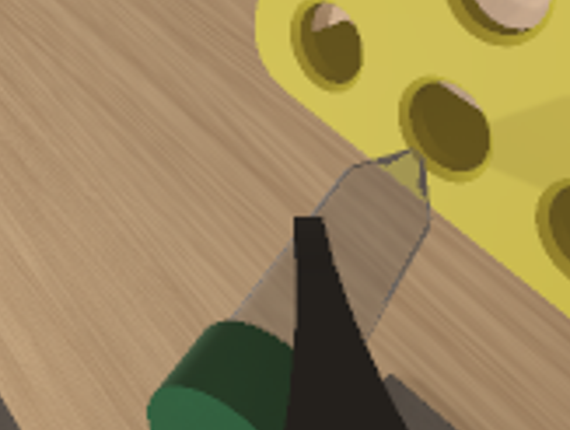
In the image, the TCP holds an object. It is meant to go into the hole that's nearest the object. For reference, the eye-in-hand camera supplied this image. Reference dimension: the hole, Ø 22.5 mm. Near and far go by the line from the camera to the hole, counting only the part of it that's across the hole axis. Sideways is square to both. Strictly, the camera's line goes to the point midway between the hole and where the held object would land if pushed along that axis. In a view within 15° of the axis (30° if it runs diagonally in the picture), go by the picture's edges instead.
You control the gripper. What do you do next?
Swing the object's back end 15.8° up in the image and 9.8° farther from the camera, pivoting on its tip. Move the object 2.5 mm up in the image and 6.0 mm closer to the camera. Then guide it straight in.
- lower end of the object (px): (413, 159)
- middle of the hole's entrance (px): (443, 129)
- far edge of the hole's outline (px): (413, 146)
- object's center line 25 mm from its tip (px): (372, 221)
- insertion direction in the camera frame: [0.76, -0.25, 0.59]
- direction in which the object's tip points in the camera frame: [0.52, -0.39, 0.76]
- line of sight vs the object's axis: 38.9°
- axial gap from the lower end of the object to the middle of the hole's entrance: 7.4 mm
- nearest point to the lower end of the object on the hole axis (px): (423, 140)
